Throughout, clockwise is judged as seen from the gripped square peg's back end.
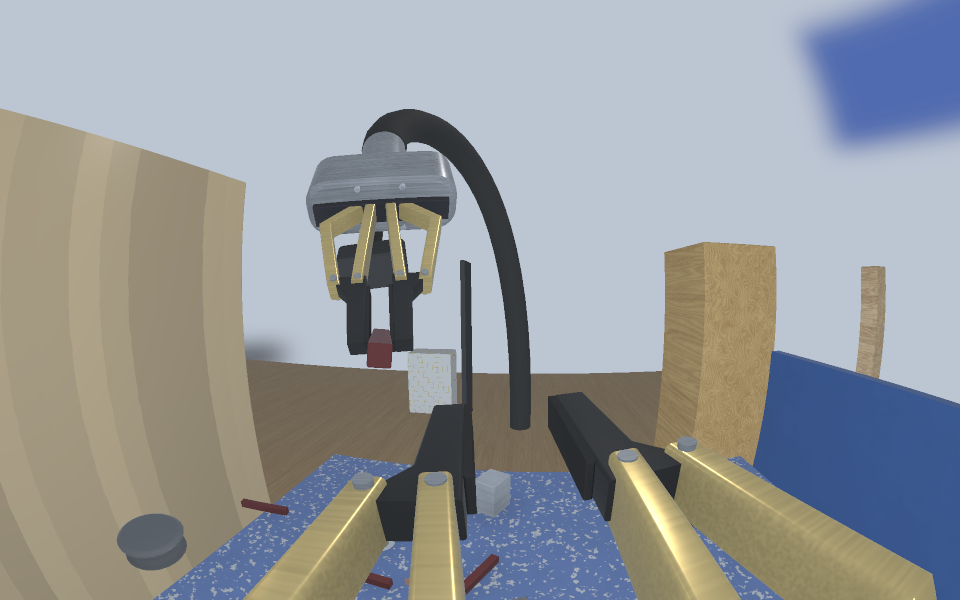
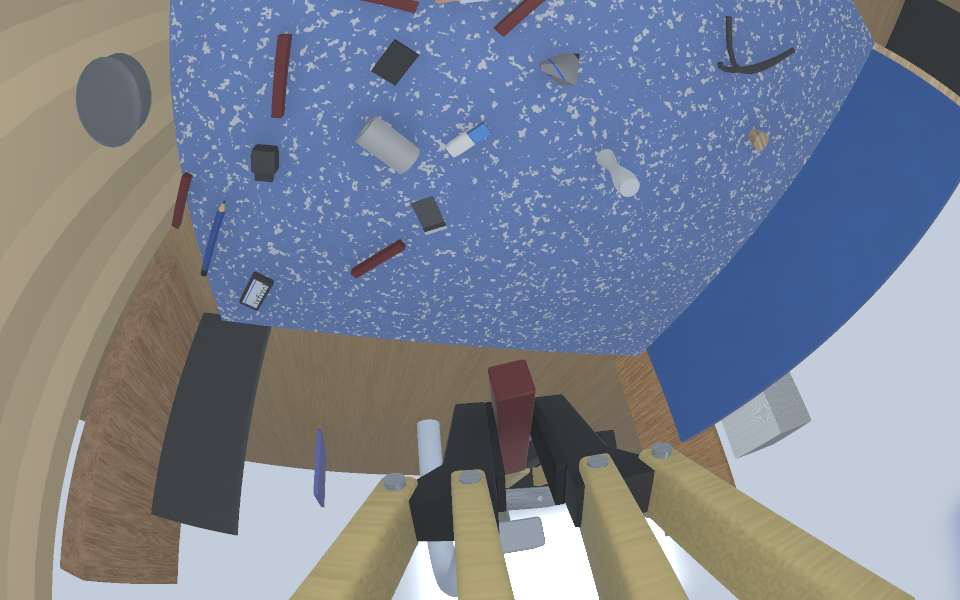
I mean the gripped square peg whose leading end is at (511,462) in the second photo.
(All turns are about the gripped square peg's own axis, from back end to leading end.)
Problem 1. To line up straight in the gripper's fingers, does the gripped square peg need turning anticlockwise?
no
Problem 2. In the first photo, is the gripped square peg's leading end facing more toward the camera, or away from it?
toward
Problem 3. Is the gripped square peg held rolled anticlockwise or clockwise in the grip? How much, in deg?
anticlockwise, 8°
